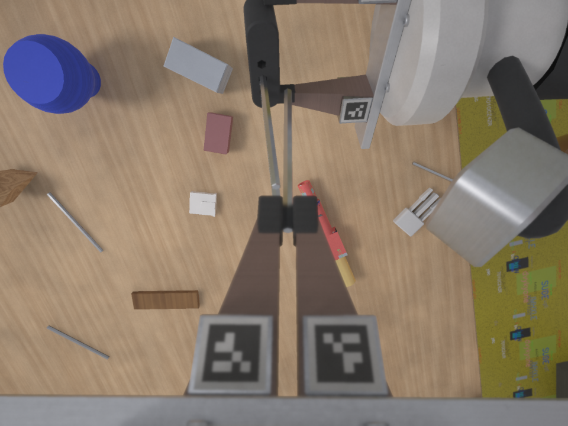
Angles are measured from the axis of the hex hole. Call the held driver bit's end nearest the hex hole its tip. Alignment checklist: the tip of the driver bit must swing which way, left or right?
left
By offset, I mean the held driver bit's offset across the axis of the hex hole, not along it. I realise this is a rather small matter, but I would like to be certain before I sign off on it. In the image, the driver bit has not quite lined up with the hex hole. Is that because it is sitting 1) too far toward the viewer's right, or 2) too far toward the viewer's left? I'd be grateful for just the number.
1
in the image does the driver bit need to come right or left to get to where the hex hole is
left
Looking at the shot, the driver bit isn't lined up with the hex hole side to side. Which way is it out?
Right
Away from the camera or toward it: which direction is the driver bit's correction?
Toward the camera.
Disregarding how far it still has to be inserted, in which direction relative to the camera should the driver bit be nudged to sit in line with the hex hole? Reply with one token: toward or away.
toward
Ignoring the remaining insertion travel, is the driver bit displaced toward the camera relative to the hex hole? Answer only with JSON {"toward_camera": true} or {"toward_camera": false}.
{"toward_camera": false}
